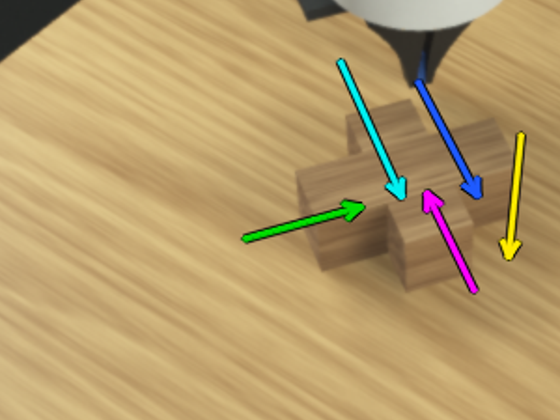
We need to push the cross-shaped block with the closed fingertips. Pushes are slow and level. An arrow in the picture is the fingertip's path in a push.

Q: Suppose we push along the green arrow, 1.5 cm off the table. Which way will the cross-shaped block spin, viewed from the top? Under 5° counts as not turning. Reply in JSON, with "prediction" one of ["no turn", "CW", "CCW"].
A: {"prediction": "no turn"}
